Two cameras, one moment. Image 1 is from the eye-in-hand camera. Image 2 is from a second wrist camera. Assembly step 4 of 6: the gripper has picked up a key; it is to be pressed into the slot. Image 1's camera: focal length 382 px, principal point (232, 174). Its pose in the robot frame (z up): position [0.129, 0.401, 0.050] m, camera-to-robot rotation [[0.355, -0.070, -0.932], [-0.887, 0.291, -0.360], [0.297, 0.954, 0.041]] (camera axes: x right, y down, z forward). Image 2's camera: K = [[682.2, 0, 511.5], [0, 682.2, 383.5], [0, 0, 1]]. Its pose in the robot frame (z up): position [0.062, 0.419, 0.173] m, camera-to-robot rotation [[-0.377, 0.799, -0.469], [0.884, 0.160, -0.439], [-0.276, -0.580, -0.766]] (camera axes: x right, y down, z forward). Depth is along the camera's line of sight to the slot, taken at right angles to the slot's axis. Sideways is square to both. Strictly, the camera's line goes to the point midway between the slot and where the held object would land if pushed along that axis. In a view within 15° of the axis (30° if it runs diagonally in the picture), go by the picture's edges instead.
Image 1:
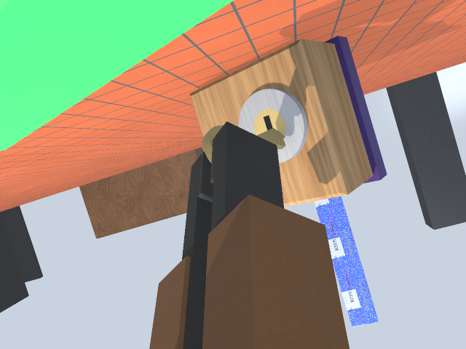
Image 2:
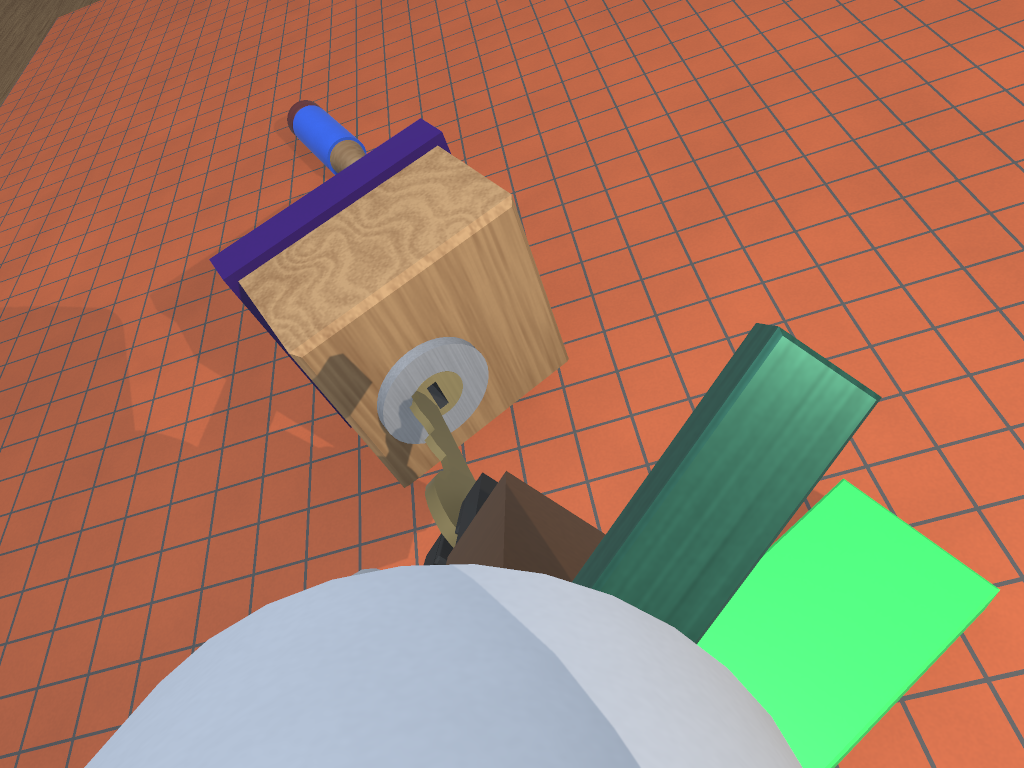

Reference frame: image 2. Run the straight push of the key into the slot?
Not yet. Tilt the key's tail end 9.8 degrees right and 5.8 degrees away from the camera, pivoting on its tip. Turn it 24.8 degrees clockwise, as seen from its tail end. Move the key 4 mm right and 5 mm away from the camera. Then push it straight in.
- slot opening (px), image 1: (269, 127)
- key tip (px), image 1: (281, 136)
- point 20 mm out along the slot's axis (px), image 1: (242, 133)
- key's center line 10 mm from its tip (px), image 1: (273, 140)
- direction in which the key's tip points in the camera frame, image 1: [0.41, -0.25, 0.88]
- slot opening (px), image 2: (438, 395)
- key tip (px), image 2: (417, 395)
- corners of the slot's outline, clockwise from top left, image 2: (426, 388), (435, 381), (448, 402), (440, 409)
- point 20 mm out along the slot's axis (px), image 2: (480, 442)
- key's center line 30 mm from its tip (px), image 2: (458, 479)
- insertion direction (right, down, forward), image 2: [-0.57, -0.55, 0.62]
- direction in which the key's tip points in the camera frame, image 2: [-0.39, -0.60, 0.70]
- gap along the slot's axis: 0 mm
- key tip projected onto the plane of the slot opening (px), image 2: (417, 394)
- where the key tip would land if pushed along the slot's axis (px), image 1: (281, 136)

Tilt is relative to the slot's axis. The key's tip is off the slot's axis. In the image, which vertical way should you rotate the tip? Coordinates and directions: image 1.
Down

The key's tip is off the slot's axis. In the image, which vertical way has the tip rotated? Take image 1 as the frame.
Up
